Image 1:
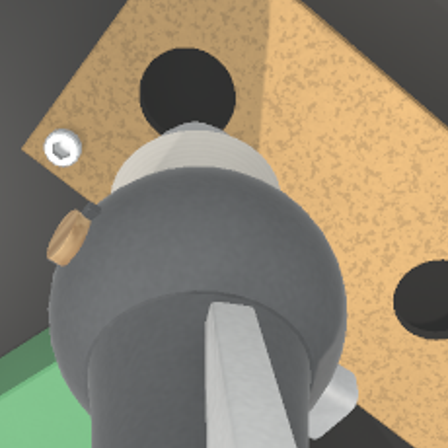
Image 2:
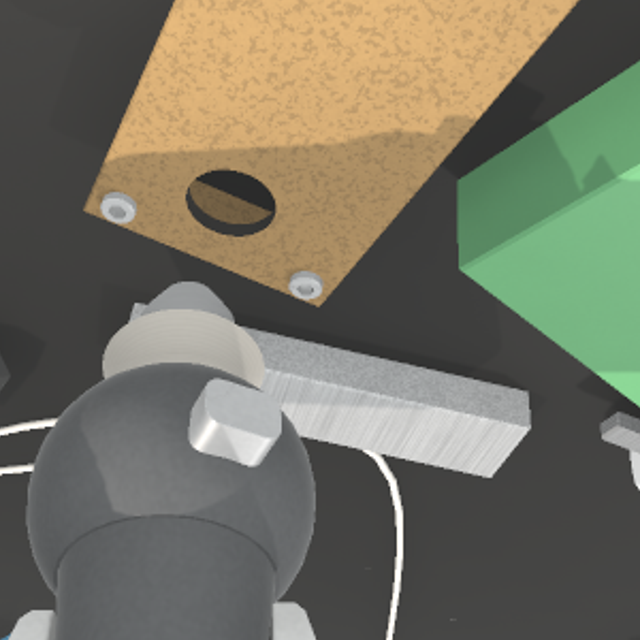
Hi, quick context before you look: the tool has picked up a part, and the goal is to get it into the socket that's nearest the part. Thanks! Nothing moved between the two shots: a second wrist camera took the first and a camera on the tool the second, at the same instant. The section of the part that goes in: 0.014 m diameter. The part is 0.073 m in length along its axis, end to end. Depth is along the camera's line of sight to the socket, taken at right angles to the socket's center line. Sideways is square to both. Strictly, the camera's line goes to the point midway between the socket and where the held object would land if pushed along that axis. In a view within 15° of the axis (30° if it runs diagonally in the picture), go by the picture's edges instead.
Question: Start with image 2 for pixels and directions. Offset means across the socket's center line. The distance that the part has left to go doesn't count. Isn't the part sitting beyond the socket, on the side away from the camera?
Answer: No

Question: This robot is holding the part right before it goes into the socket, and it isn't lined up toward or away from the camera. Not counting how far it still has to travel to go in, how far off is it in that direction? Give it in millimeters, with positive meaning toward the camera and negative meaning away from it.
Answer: +4 mm

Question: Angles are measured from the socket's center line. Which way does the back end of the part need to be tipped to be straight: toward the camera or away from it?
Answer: The back end needs to be tipped away from the camera.

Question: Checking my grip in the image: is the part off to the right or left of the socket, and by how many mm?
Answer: Left, 3 mm

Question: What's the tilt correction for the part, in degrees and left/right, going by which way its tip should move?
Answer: 7° right
